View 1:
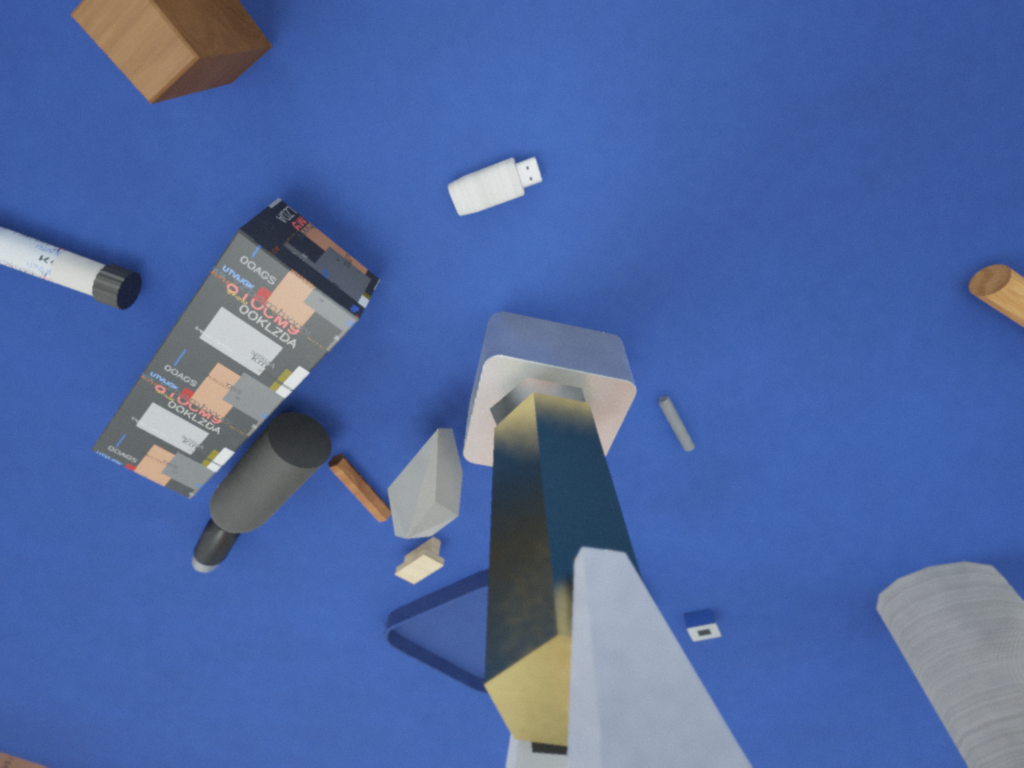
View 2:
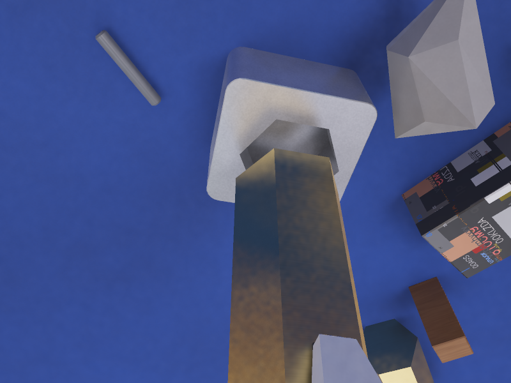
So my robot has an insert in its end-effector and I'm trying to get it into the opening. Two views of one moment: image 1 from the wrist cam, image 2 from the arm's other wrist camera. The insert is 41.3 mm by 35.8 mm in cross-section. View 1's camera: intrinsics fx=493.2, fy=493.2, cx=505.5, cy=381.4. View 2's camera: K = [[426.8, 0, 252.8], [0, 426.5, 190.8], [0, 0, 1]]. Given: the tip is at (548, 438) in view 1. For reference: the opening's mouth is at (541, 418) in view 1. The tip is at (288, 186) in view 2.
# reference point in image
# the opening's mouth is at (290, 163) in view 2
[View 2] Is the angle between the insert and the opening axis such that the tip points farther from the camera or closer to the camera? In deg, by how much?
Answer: 9.2° closer

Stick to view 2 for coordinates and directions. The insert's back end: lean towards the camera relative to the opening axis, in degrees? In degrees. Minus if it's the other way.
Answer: -9.2

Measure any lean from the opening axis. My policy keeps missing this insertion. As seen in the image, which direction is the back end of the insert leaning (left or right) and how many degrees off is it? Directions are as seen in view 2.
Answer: Left, 3.3 degrees

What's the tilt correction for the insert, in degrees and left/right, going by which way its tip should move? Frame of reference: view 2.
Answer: 3.3° left

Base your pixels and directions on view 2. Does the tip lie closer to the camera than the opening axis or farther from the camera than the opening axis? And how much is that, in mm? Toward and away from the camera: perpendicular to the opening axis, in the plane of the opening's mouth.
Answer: 1.5 mm farther

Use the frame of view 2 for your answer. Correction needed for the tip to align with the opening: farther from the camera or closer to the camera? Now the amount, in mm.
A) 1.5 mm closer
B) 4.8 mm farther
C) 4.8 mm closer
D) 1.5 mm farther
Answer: A

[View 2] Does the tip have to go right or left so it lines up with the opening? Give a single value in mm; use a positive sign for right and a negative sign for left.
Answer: 2.3

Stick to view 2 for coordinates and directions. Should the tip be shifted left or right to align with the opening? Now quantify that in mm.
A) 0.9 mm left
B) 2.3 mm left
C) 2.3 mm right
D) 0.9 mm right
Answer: C
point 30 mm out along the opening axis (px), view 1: (544, 475)
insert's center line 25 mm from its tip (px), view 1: (554, 481)
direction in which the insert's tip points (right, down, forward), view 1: [0.00, -0.46, 0.89]
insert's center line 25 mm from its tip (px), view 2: (292, 238)
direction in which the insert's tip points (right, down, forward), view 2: [0.00, -0.74, 0.67]
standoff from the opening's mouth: 13.2 mm
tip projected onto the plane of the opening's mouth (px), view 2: (285, 166)
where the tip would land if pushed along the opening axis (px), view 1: (547, 415)
